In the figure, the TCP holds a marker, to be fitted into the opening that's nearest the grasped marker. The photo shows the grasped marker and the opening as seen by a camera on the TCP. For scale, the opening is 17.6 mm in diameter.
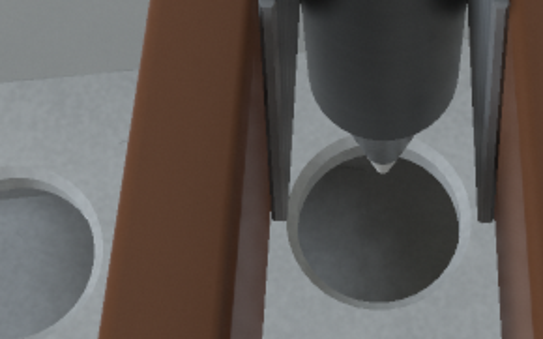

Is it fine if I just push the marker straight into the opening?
Yes. It's lined up and straight, so push it straight in.
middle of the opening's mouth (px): [378, 218]
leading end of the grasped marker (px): [382, 167]
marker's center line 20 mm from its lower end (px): [383, 93]
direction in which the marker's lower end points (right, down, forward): [0.01, 0.44, 0.90]
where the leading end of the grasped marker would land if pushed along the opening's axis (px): [381, 211]
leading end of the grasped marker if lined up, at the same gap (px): [379, 174]
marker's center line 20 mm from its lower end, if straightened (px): [384, 93]
